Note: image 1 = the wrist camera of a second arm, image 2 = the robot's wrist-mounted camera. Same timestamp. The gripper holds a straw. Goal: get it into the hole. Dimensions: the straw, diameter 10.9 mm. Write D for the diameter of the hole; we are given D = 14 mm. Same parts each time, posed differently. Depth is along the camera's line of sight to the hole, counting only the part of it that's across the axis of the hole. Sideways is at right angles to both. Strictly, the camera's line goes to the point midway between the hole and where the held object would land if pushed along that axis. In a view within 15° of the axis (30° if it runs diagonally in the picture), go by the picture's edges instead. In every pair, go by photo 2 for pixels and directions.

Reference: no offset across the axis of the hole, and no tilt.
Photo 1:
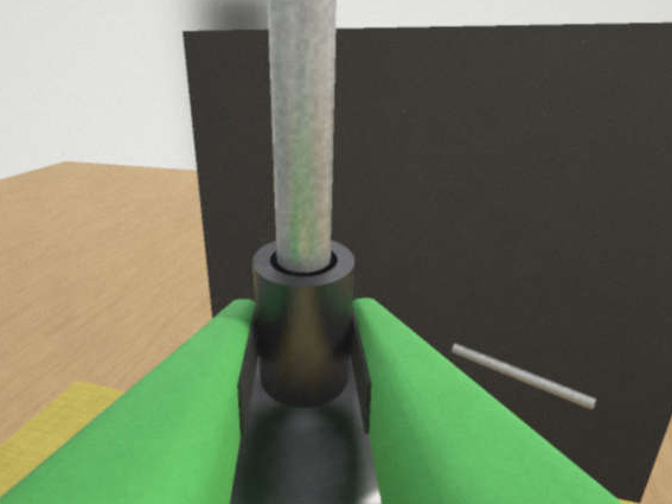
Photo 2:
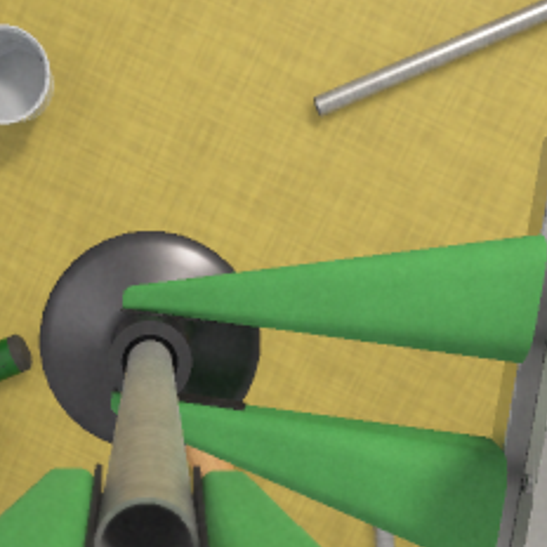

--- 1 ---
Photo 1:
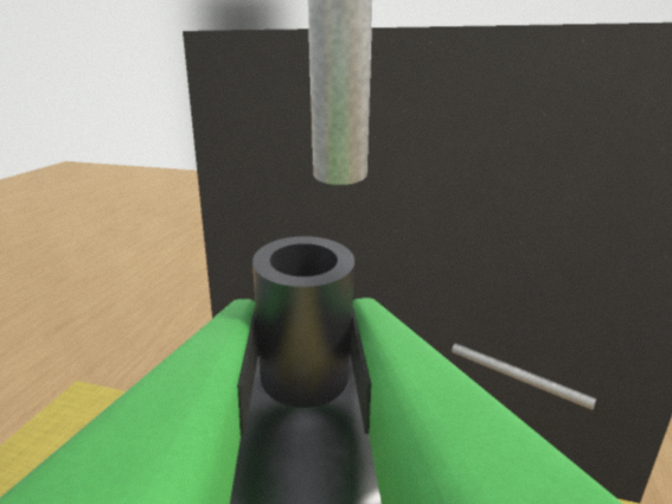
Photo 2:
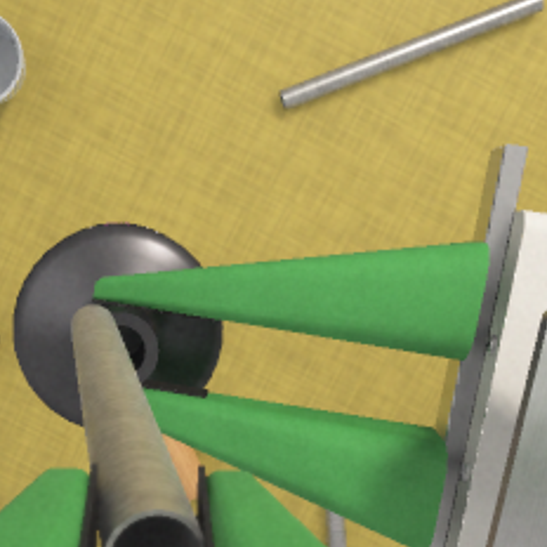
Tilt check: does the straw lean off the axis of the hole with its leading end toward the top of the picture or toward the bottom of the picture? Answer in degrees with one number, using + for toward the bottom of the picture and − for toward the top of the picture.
-3

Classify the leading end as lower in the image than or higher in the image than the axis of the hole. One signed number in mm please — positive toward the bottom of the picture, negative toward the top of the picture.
-9

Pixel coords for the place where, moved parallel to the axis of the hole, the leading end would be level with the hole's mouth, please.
(94, 319)

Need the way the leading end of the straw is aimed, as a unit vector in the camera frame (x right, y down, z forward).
[-0.13, -0.22, 0.97]

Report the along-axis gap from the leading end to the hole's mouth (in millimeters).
16

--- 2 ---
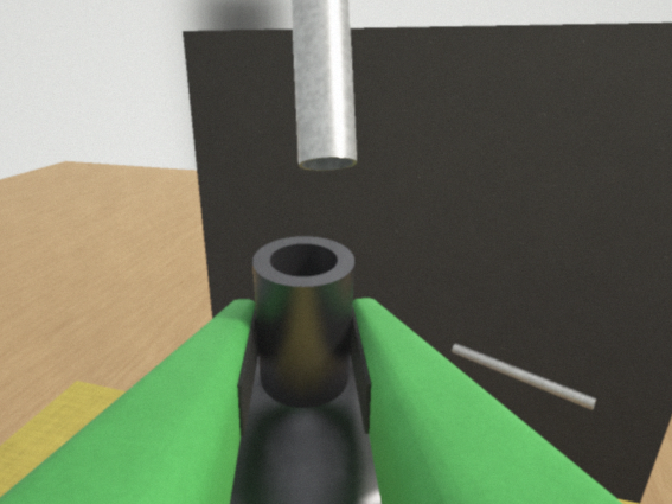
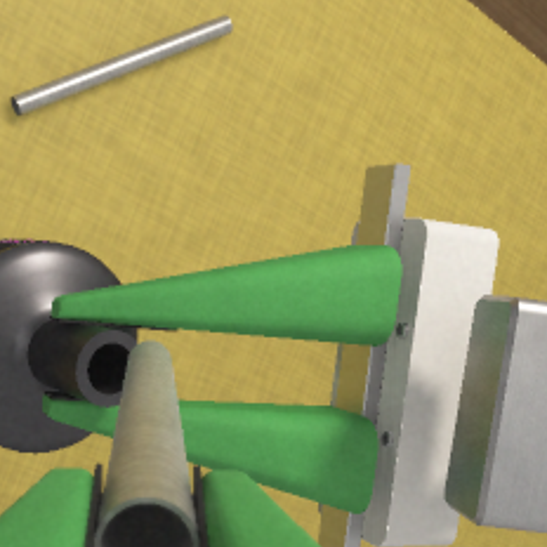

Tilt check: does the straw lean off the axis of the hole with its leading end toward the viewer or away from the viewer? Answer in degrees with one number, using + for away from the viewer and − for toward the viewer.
+30

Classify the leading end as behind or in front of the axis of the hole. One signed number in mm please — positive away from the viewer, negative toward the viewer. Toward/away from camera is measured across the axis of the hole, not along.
-1

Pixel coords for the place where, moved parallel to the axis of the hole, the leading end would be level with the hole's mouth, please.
(111, 351)

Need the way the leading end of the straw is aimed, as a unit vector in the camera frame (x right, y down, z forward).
[-0.02, -0.15, 0.99]

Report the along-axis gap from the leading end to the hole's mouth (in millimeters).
20

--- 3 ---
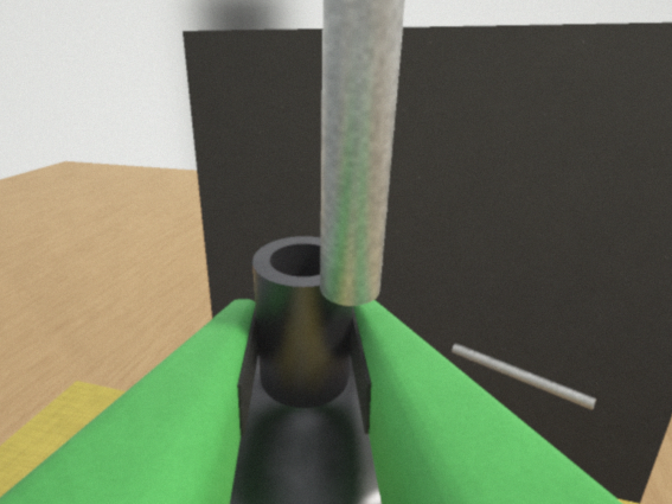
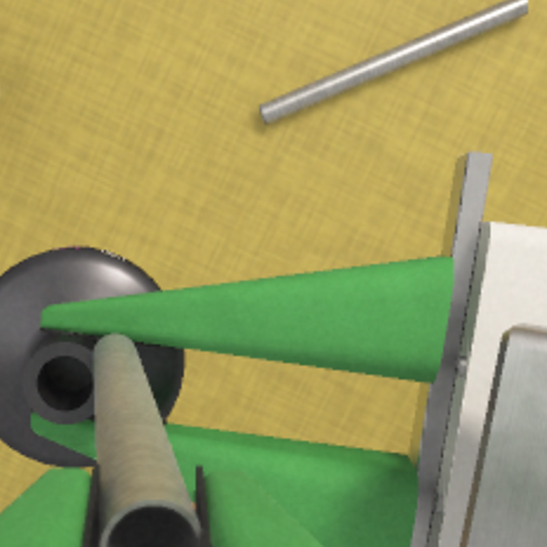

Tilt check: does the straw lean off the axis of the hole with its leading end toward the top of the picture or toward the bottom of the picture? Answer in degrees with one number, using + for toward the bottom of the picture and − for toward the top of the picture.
-1

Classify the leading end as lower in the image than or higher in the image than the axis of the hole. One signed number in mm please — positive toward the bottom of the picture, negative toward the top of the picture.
-7

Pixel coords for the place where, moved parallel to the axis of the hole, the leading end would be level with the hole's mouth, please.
(115, 355)

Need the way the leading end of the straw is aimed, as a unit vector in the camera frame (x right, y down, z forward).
[-0.09, -0.16, 0.98]

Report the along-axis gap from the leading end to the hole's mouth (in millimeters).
0

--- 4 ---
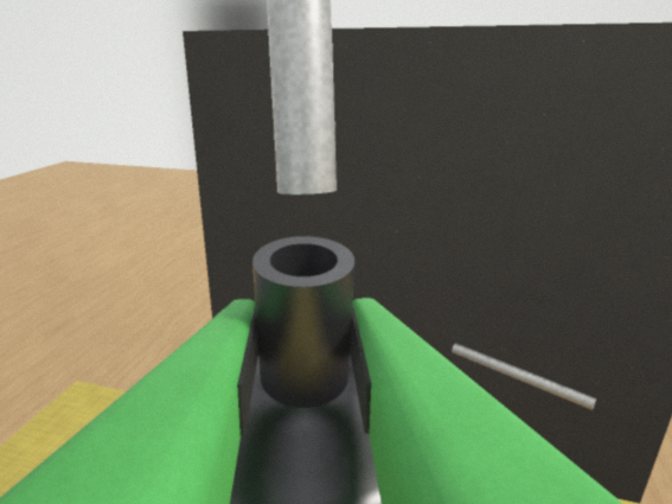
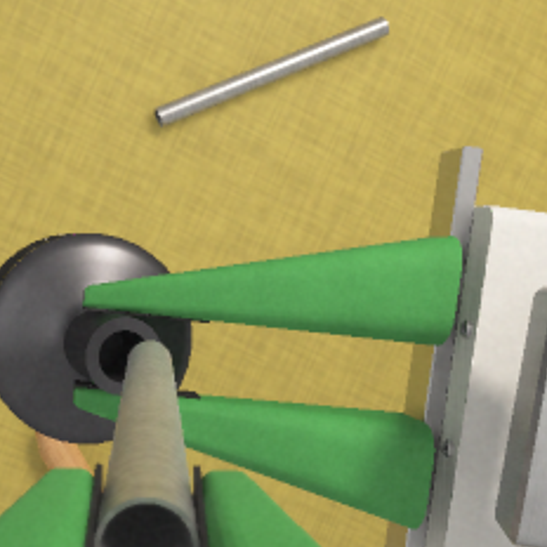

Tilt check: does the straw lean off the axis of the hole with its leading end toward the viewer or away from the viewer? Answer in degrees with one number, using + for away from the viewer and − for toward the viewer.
+14

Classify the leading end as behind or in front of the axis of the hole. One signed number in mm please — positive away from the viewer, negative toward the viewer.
+2

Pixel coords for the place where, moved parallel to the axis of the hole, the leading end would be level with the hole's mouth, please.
(133, 354)

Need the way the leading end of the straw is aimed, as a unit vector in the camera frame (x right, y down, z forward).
[-0.02, -0.15, 0.99]

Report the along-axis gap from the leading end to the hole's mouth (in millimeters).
16
